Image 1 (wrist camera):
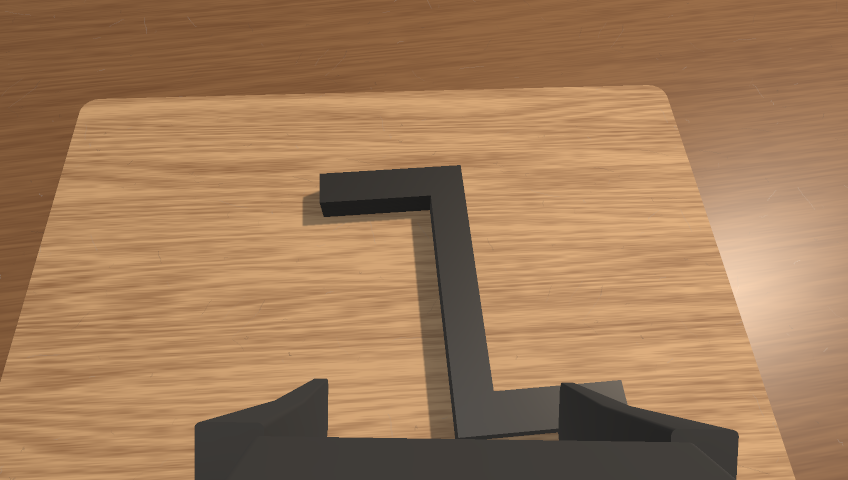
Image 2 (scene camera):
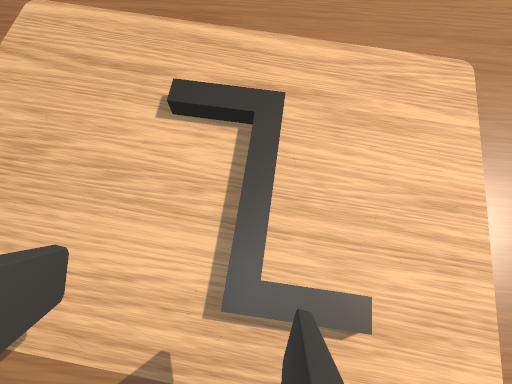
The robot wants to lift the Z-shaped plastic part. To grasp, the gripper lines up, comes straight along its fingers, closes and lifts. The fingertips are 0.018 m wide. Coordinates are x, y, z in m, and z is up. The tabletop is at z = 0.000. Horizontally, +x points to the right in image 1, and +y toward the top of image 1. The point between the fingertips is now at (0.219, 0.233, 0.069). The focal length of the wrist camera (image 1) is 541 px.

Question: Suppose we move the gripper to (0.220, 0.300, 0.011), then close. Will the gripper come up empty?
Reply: No.

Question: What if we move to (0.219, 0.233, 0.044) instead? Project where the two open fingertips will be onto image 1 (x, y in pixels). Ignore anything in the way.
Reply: (337, 420) and (541, 423)

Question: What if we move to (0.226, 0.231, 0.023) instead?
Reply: (361, 433) and (546, 436)

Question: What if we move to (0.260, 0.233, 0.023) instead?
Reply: (455, 429) and (637, 432)

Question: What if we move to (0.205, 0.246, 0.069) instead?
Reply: (285, 360) and (509, 364)

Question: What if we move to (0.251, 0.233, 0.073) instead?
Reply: (436, 405) and (671, 408)

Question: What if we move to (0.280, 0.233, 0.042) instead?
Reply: (516, 421) and (715, 424)
